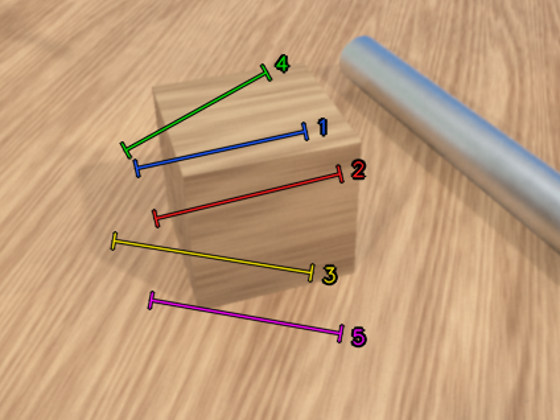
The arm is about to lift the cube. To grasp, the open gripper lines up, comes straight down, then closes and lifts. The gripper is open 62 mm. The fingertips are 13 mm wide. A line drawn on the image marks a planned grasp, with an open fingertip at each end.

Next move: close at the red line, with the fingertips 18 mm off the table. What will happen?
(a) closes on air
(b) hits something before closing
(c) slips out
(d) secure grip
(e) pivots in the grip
d
